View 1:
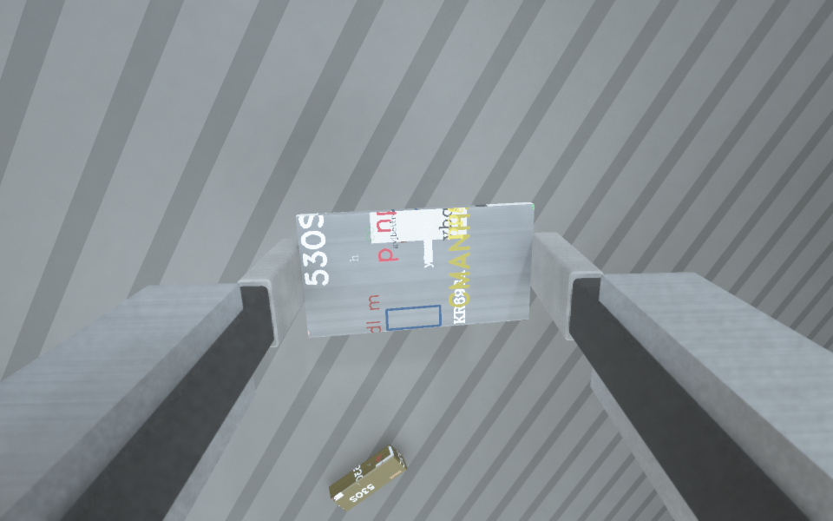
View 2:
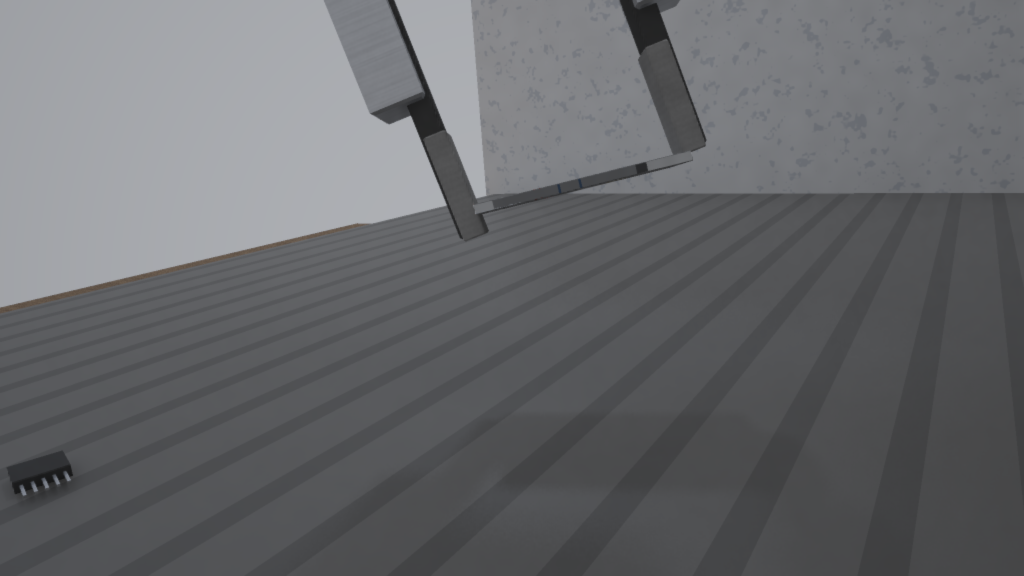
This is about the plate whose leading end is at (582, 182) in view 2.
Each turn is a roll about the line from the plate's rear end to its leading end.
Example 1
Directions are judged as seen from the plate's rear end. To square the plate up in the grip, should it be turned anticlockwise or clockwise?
Clockwise
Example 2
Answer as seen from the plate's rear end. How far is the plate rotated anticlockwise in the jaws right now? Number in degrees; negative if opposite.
7.7
